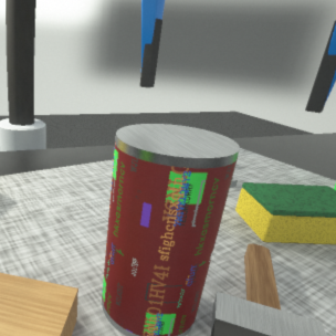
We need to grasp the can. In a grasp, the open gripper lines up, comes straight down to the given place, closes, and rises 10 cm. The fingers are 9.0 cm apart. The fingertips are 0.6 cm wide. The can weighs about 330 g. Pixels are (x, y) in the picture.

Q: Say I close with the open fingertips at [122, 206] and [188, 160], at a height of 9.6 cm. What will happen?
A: It's held firmly, and lifts cleanly.
